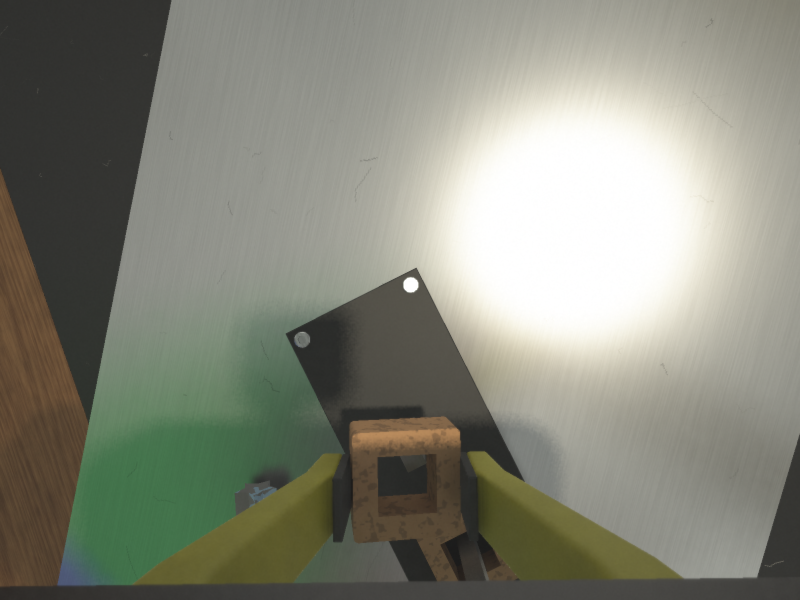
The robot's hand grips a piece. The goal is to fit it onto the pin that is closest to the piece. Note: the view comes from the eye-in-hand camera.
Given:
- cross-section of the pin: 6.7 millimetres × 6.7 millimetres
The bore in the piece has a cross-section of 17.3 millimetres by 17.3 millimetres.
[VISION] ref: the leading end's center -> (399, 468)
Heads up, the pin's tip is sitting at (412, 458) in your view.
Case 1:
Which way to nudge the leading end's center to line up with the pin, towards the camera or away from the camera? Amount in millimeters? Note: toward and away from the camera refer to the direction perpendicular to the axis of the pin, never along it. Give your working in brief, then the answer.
Leading end at (399, 468), pin at (412, 458)
Gap along the axis ≈ 4.1 mm
Pushed straight on, it lands at (400, 464)
Its miss has a component of 5.4 px away from the camera
Scale that way ≈ 3.1 px/mm
Offset = 5.4 / 3.1 = 1.7 mm
=> 1.7 mm towards
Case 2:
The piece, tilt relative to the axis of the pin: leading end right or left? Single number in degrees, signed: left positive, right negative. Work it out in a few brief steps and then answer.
Leading end at (399, 468)
10 mm back along its center line: (404, 479)
If it were straight, that would be at (399, 478)
The difference has a component of 5.0 px right
At about 3.35 px/mm, that's 5.0 / 3.35 = 1.5 mm
Its back end leans asin(1.5 / 10) = 9° that way, so its leading end points left
=> +9
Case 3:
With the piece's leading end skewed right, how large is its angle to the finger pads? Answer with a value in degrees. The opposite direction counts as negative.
-9
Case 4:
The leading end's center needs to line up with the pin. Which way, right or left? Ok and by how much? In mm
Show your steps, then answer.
Leading end at (399, 468), pin at (412, 458)
Gap along the axis ≈ 4.1 mm
Pushed straight on, it lands at (400, 464)
Its miss has a component of 12.9 px left
Scale that way ≈ 3.08 px/mm
Offset = 12.9 / 3.08 = 4.2 mm
=> 4.2 mm right
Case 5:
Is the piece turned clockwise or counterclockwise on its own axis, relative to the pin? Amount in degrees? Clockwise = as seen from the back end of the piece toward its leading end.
26° clockwise
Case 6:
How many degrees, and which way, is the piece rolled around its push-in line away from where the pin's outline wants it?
26° clockwise.
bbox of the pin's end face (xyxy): [398, 444, 426, 472]
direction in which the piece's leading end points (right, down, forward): [-0.14, -0.01, 0.99]
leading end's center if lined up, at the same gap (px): (412, 462)
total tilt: 9°
